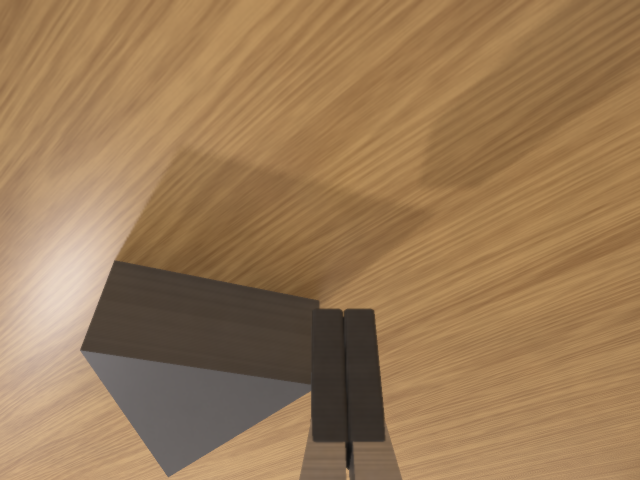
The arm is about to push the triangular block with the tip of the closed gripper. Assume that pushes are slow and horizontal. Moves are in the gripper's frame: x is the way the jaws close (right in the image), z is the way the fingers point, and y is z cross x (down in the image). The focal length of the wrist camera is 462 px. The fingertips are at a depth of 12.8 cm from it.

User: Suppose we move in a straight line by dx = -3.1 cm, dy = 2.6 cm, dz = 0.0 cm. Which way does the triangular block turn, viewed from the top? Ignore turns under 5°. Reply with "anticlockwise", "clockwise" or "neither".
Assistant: neither

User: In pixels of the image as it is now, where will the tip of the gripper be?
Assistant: [240, 371]
